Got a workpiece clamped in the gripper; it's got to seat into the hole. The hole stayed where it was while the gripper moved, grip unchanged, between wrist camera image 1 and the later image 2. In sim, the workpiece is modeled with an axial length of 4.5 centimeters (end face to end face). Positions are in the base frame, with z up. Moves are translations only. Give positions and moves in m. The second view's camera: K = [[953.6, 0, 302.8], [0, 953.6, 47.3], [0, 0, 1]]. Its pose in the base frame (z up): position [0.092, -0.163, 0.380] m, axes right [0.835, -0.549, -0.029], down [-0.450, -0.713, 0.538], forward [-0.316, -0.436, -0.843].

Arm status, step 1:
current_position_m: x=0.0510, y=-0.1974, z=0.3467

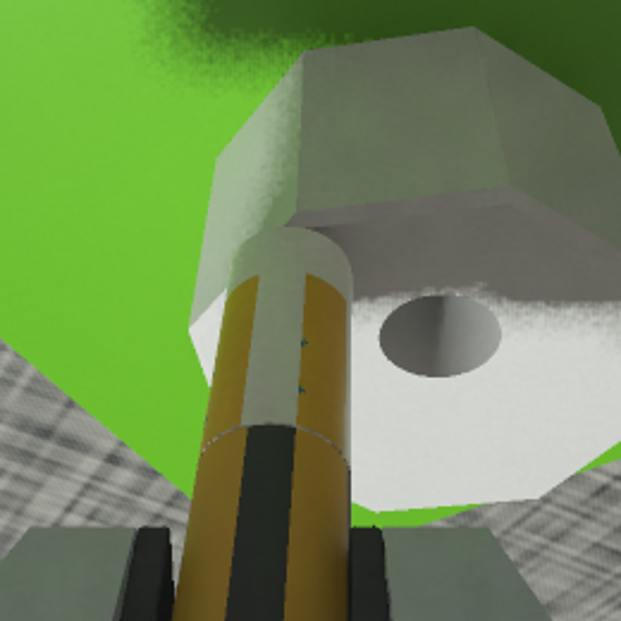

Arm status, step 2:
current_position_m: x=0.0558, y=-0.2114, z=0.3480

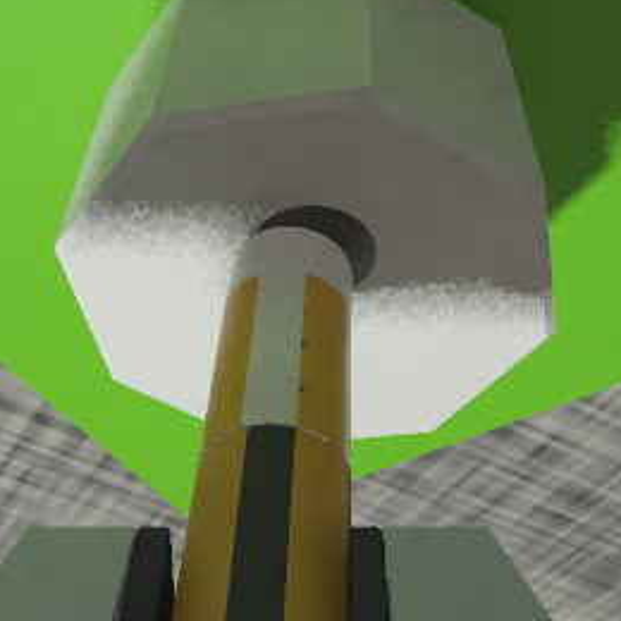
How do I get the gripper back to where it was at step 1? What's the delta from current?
x=-0.0048, y=0.0140, z=-0.0013
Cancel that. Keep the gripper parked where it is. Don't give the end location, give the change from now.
x=0.0000, y=0.0000, z=0.0000
